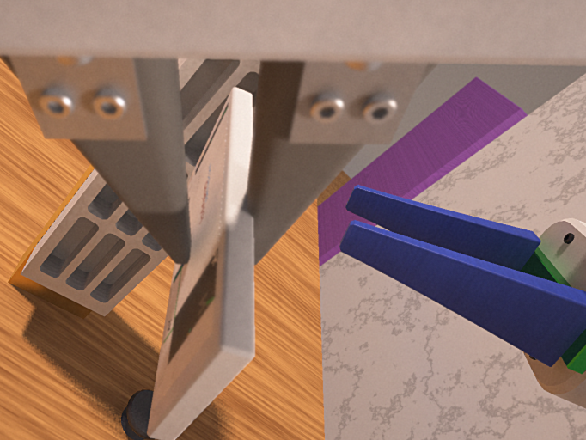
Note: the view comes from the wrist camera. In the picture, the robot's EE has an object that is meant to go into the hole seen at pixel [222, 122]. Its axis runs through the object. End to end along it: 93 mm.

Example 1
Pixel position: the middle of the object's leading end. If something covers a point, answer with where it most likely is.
[217, 143]

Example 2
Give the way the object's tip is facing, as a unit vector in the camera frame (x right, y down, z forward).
[0.05, -0.70, 0.71]

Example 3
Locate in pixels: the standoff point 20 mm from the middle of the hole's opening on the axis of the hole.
[220, 145]

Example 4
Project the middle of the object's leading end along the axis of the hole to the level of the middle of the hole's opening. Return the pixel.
[219, 109]

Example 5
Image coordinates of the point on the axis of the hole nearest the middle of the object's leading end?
[220, 157]

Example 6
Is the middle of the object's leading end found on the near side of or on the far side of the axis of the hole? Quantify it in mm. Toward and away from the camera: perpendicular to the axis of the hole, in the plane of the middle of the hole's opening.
6 mm to the near side

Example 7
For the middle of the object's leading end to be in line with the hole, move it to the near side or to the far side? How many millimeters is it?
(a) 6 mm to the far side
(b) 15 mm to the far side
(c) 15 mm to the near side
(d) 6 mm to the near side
a

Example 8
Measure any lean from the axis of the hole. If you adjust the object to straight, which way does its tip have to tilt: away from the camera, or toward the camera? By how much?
Away from the camera, 6 degrees

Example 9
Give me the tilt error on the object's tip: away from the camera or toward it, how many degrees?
Toward the camera, 6°

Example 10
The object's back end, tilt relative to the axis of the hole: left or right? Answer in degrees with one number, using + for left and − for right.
1

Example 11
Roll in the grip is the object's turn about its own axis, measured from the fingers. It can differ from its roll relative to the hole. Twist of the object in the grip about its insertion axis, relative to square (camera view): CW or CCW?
CW

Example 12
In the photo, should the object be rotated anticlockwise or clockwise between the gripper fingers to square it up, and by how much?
It should be rotated 22° anticlockwise between the fingers.

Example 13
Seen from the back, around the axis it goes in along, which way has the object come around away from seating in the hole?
Counterclockwise

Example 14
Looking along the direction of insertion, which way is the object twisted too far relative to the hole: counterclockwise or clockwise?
counterclockwise
